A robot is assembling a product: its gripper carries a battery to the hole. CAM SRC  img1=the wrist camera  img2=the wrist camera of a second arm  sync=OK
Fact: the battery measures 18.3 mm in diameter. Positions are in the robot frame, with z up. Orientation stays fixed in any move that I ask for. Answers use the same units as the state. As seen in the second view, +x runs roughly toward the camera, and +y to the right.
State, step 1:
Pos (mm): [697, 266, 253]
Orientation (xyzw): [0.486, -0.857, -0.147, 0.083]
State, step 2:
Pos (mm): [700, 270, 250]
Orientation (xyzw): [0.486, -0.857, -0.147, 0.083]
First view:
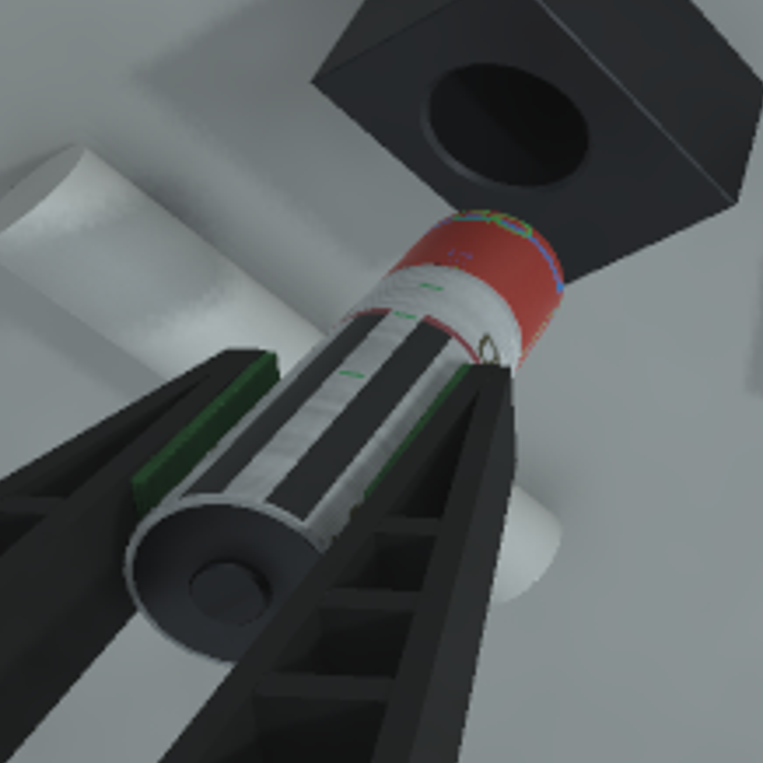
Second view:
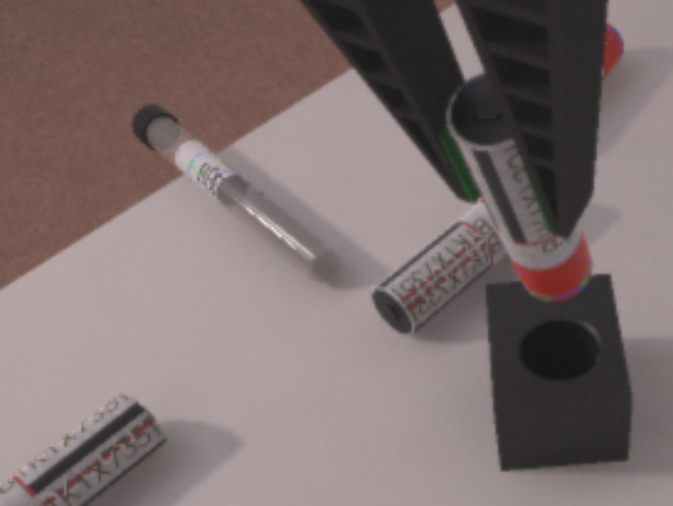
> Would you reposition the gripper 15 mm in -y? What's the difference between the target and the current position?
[0, -15, 0]
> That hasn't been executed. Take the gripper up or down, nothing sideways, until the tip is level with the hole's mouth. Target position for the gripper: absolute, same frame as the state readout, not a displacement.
[700, 270, 228]
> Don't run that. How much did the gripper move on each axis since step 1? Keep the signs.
[3, 4, -3]
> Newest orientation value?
[0.486, -0.857, -0.147, 0.083]
